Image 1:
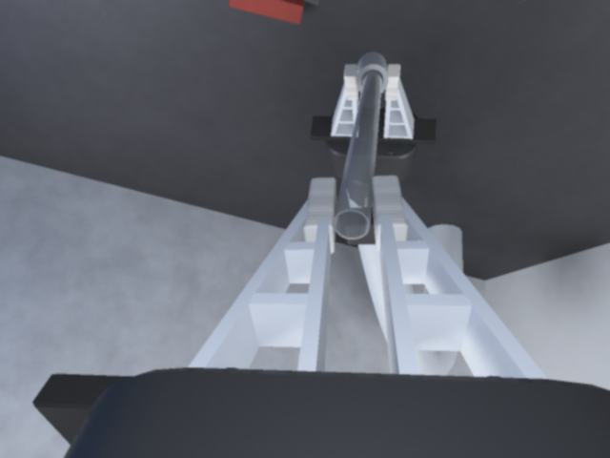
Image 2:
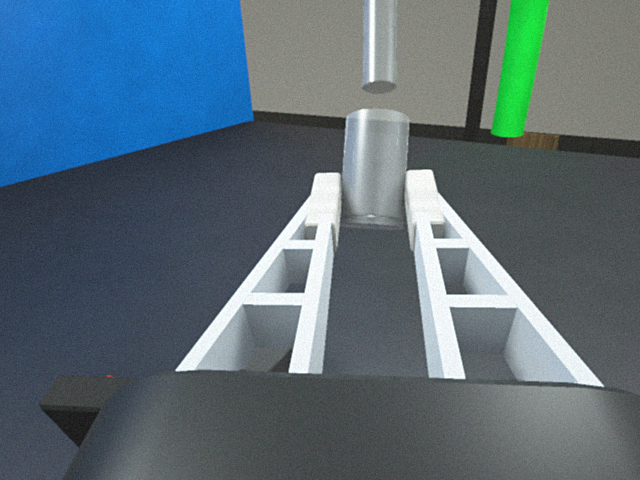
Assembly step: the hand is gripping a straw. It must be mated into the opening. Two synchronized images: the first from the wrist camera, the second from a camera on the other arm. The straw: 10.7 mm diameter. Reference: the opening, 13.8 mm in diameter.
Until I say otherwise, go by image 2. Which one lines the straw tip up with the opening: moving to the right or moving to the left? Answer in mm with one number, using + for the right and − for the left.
0

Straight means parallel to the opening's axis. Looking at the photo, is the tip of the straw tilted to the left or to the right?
To the right.

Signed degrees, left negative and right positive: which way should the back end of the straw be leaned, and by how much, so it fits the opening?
+3°

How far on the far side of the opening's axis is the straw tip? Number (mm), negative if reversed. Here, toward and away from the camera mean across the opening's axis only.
2
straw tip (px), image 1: (372, 82)
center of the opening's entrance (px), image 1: (372, 81)
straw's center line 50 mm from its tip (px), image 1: (368, 111)
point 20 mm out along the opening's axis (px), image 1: (372, 90)
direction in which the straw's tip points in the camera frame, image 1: [0.18, -0.59, 0.79]
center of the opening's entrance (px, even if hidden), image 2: (377, 119)
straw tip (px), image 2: (379, 87)
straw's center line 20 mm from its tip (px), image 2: (380, 26)
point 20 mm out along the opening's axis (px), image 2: (381, 57)
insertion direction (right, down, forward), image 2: [-0.07, 1.00, -0.03]
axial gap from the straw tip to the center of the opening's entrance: 11 mm
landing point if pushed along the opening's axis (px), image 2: (377, 122)
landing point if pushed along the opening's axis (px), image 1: (372, 77)
